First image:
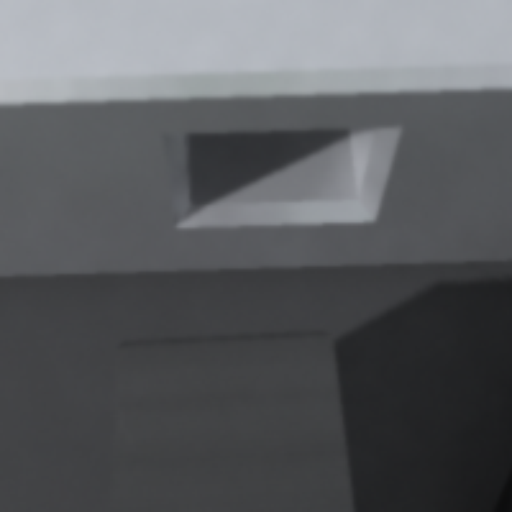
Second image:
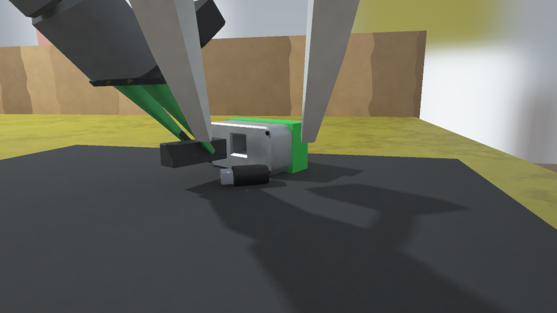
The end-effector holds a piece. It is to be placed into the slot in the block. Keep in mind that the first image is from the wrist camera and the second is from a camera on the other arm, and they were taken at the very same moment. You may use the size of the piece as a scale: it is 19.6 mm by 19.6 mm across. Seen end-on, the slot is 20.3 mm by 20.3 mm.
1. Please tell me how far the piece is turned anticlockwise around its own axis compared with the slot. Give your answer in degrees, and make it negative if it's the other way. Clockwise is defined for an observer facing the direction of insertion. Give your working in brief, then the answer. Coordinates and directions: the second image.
Across its tip, its midline runs from [220, 138] to [220, 156]
Matched to the slot, that would run from [220, 138] to [220, 156]
So it's rolled about 0°
Answer: 0
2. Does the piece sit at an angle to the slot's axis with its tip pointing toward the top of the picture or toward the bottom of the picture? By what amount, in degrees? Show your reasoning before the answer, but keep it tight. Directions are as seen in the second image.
Tip at [220, 147]
50 mm back along its center line: [178, 153]
If it were straight, that would be at [177, 155]
The difference has a component of 1.5 px toward the top of the picture
At about 1.13 px/mm, that's 1.5 / 1.13 = 1.3 mm
Its back end leans asin(1.3 / 50) = 1° that way, so its tip points toward the bottom of the picture
Answer: 1° down
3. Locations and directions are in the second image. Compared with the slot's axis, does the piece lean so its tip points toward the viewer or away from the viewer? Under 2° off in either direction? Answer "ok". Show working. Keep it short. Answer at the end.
If it were straight, the piece would be seen about 50° from end-on
It's seen about 49° from end-on
Its back end leans 50 - 49 = 1° toward the viewer, so its tip points away from the viewer
Answer: ok
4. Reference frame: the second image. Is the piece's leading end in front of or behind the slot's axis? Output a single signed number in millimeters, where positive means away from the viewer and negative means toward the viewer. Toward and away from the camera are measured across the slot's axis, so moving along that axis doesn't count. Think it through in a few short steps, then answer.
The second image: tip at [220, 147], slot at [238, 144]
The first image: tip at [225, 366], slot at [278, 182]
Let g be the gap along the axis, d the offset away from the second image's camera, and s the offset downward in the second image
s ≈ -0.6 mm
In the second image it looks 17.9 mm out along the axis: 0.73 g + 0.68 d = 17.9
In the first image it looks -6.5 mm across the axis (right is positive): -0.99 d + 0.16 s = -6.5
Solving: g = 18.5 mm, d = 6.5 mm
Answer: 6.5
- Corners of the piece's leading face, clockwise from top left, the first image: [125, 340], [322, 330], [312, 388], [141, 397]
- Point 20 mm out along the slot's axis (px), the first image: [292, 378]
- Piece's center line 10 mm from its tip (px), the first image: [231, 483]
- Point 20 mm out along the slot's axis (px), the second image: [223, 147]
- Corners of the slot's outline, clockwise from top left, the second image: [230, 134], [244, 136], [245, 155], [231, 153]
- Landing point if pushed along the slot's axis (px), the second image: [233, 145]
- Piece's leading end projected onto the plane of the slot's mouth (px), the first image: [220, 187]
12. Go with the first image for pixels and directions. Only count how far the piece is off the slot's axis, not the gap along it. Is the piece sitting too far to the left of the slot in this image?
Yes
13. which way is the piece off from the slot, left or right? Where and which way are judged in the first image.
left
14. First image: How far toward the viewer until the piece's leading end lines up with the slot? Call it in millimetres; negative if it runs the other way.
0.6
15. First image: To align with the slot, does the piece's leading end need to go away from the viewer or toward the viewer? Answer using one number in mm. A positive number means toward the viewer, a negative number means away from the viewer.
0.6
